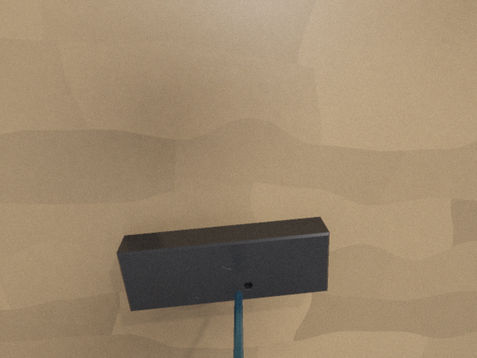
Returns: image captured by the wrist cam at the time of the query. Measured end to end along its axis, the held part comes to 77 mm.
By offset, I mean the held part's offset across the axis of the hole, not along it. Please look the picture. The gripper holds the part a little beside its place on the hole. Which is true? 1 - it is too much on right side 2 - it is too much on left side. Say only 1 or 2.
2
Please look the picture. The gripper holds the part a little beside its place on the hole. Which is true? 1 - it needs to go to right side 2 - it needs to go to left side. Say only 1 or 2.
1
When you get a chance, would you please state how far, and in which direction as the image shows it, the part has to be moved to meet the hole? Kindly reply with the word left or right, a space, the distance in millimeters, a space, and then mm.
right 4.5 mm
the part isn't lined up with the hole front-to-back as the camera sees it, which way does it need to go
back, away from the camera
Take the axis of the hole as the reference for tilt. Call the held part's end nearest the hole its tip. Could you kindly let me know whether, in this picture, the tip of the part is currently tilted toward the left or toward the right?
The tip is tilted toward the right.
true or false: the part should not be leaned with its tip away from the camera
true
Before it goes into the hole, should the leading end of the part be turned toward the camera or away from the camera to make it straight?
toward
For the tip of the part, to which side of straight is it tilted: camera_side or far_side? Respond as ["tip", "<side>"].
["tip", "far_side"]
